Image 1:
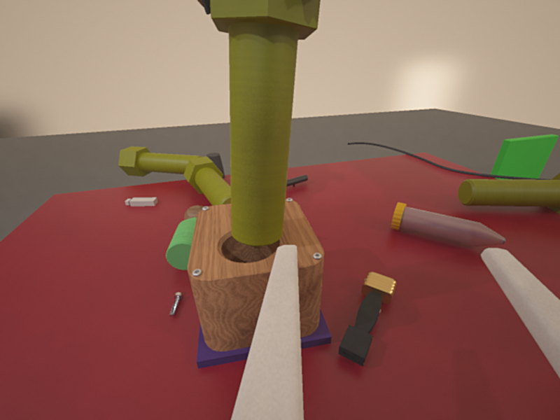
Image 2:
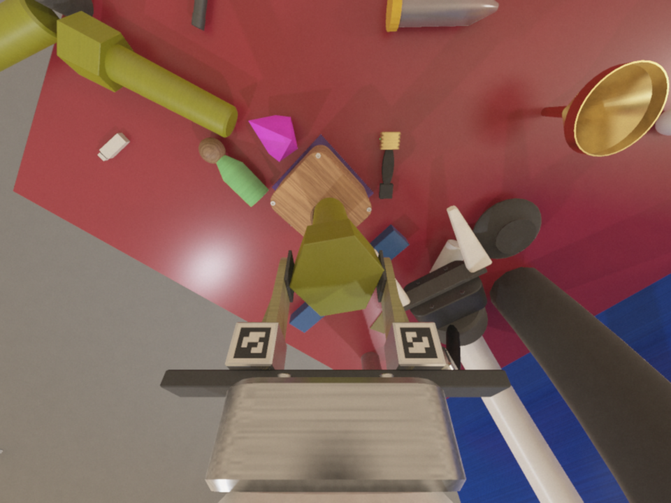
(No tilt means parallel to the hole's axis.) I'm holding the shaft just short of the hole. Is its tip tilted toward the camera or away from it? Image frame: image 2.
Away from the camera.

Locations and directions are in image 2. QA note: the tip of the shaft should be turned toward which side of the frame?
Right

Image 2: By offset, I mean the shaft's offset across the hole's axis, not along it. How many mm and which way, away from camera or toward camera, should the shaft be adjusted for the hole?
6 mm away from the camera.

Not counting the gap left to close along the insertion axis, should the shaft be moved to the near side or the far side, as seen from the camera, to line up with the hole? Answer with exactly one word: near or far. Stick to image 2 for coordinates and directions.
far

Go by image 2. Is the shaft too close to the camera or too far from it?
Too close

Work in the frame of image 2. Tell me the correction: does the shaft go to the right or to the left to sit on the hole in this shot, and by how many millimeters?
To the left, 1 millimeter

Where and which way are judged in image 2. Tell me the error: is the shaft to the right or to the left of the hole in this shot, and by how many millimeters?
To the right, 1 millimeter

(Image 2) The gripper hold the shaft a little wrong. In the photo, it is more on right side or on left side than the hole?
Right side
